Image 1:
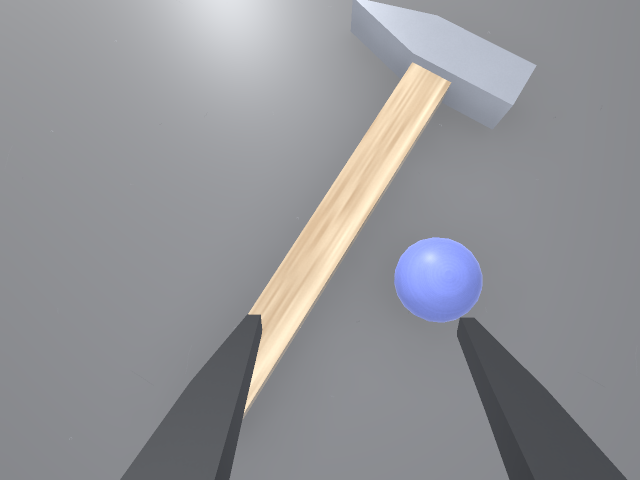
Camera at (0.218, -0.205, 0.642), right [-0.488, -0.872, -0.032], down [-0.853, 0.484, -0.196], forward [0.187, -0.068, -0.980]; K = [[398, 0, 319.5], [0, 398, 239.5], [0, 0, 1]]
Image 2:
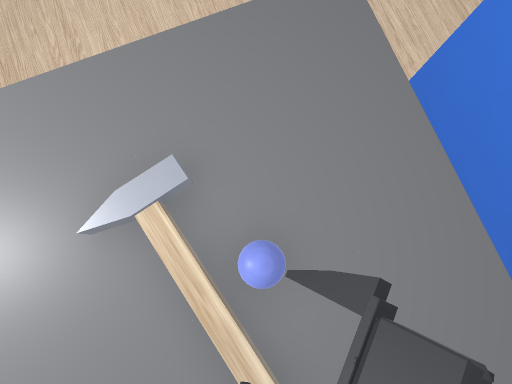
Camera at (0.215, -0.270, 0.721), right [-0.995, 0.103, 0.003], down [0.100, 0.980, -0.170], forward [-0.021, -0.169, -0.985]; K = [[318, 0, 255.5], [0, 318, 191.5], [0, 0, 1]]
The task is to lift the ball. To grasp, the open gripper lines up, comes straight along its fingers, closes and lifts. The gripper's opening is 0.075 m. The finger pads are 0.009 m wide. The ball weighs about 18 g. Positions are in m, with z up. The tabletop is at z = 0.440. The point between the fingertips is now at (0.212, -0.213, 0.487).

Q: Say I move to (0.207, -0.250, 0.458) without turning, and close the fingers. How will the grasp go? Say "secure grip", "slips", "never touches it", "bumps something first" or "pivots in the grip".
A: secure grip
